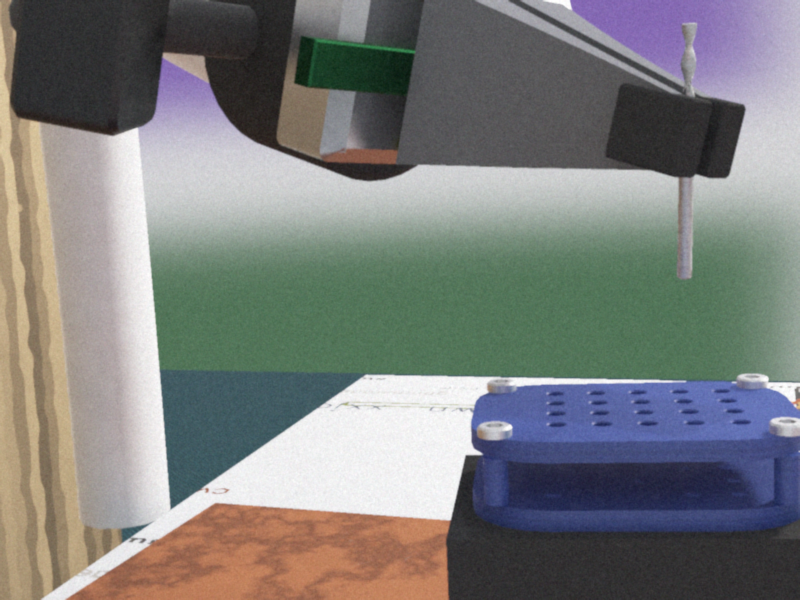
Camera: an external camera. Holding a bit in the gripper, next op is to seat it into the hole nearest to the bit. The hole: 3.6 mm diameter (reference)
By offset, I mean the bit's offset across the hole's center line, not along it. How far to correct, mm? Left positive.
1.4 mm
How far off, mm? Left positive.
-1.4 mm
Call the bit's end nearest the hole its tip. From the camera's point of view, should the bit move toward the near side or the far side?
Toward the near side.
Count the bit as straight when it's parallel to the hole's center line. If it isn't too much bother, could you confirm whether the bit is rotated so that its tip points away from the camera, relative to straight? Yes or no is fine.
Yes
